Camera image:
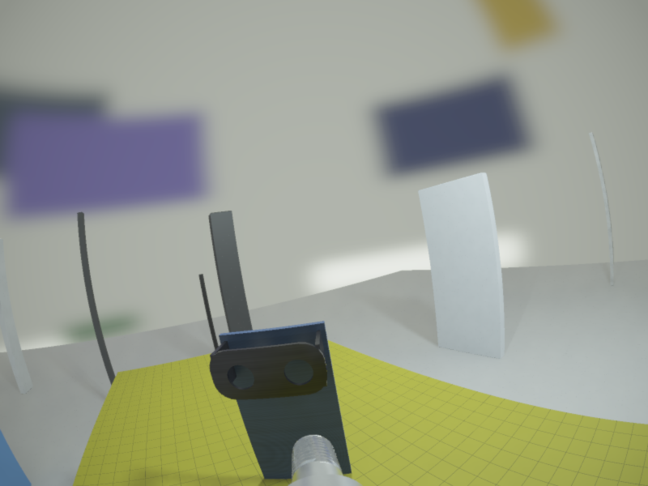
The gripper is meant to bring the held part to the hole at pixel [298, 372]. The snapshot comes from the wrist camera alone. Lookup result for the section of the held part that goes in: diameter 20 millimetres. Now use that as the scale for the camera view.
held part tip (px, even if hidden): [312, 451]
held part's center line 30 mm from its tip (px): [318, 481]
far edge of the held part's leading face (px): [310, 467]
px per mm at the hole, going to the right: 1.4
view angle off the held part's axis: 24.9 deg
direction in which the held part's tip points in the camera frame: [-0.10, 0.29, 0.95]
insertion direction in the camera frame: [0.01, 0.00, 1.00]
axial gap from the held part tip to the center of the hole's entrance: 76 mm
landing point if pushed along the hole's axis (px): [317, 382]
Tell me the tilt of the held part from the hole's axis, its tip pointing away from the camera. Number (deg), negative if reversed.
17.7
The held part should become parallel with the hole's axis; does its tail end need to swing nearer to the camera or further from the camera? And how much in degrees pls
further, 17.7 deg
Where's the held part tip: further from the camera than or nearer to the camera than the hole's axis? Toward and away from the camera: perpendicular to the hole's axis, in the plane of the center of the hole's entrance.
further
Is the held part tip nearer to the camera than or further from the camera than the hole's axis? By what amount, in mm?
further, 6 mm
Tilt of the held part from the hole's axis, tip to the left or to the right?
left
